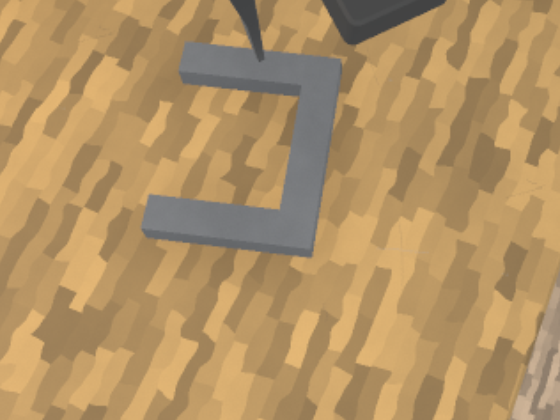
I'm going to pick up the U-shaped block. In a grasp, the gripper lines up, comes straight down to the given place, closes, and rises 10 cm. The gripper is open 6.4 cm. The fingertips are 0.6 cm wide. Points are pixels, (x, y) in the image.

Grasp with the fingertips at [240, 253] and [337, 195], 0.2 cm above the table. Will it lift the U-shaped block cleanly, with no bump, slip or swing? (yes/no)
no
